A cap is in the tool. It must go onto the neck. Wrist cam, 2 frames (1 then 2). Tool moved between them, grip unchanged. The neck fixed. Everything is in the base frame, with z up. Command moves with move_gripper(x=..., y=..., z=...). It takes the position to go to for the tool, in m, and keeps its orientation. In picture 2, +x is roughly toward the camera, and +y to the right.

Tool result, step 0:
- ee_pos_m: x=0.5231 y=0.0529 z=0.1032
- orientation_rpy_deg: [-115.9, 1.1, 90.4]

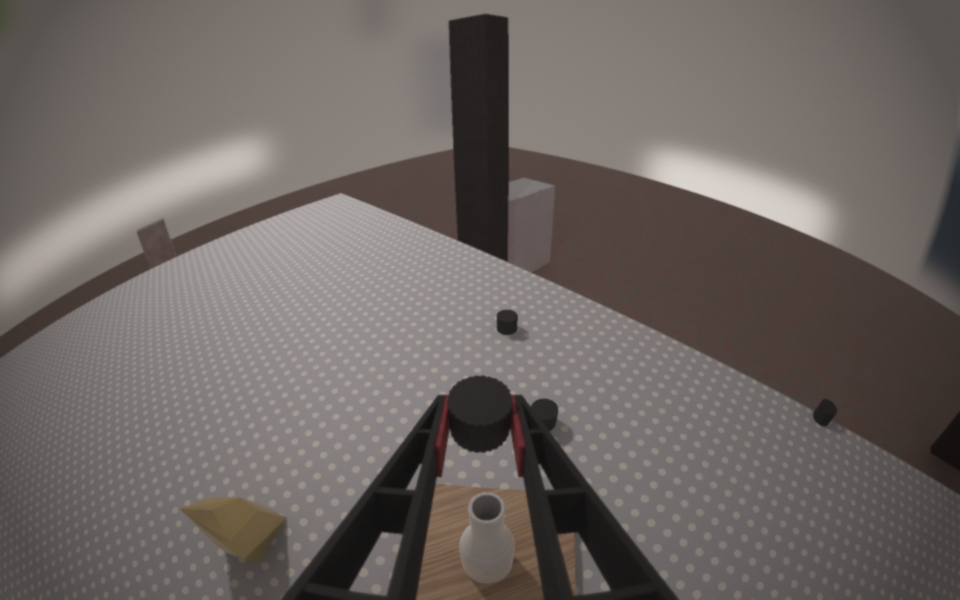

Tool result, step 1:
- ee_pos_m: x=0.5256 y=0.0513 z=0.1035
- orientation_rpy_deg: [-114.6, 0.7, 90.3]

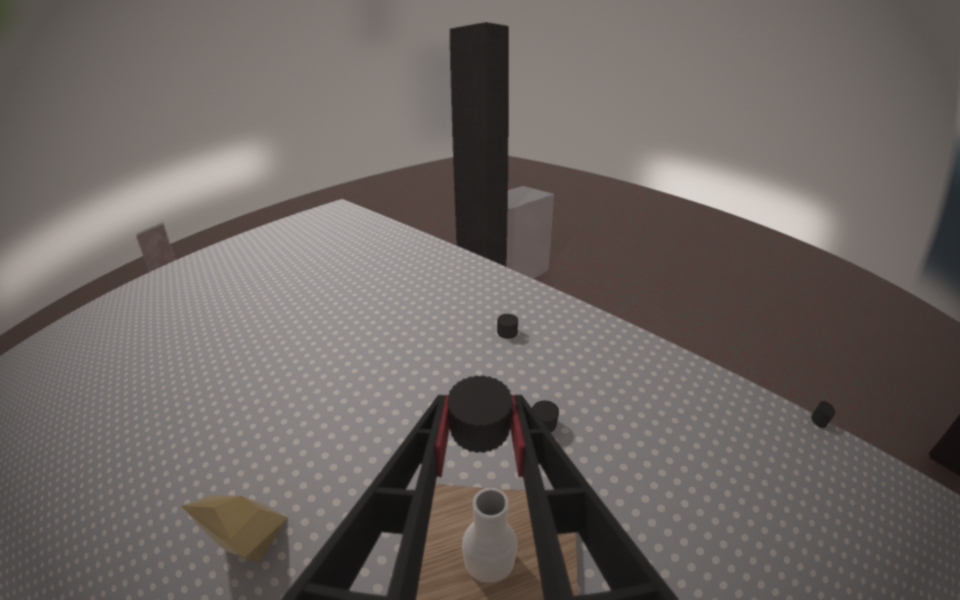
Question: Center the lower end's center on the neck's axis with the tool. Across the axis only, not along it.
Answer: move_gripper(x=0.5341, y=0.0545, z=0.1035)

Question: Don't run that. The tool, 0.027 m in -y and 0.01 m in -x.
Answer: move_gripper(x=0.5156, y=0.0243, z=0.1035)

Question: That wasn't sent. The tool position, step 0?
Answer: x=0.5231 y=0.0529 z=0.1032
